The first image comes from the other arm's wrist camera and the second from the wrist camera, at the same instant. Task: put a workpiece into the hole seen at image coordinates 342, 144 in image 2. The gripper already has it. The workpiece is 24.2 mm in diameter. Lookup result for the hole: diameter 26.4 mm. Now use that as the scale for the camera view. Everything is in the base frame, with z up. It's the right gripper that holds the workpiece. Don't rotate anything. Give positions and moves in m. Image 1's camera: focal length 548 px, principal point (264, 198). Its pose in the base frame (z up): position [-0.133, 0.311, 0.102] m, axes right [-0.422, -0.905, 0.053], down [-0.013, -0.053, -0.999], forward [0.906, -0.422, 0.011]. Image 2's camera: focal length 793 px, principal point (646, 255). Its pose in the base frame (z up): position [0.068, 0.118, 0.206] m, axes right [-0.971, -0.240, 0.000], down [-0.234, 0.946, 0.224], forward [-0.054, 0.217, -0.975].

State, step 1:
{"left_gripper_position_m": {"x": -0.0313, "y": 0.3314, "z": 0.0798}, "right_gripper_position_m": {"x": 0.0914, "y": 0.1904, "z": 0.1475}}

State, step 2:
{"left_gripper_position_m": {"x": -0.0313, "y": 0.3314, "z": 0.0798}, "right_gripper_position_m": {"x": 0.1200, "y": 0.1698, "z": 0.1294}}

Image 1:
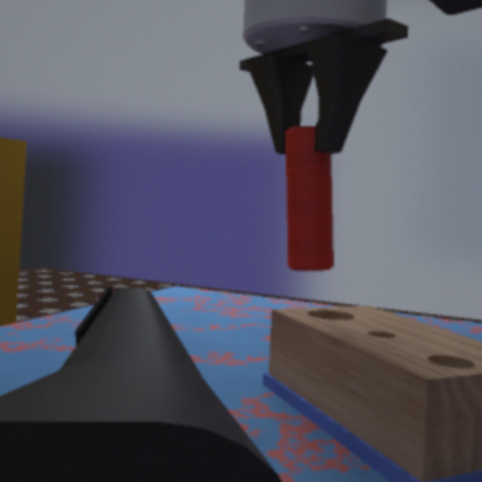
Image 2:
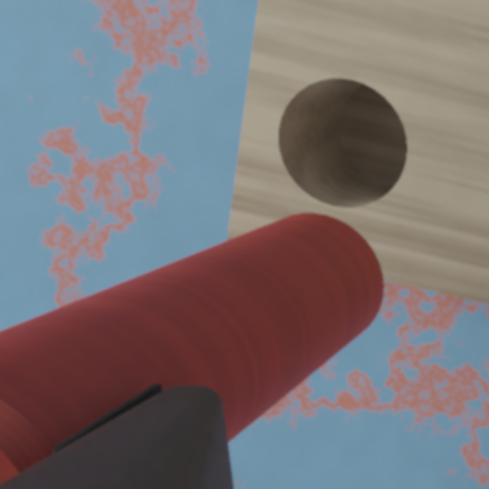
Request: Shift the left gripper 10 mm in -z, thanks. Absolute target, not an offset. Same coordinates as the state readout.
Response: {"x": -0.0313, "y": 0.3314, "z": 0.0698}

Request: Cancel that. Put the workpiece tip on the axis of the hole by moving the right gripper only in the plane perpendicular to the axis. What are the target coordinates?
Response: {"x": 0.1293, "y": 0.1502, "z": 0.1294}

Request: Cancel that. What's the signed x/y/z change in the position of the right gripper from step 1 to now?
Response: {"x": 0.0286, "y": -0.0206, "z": -0.0181}
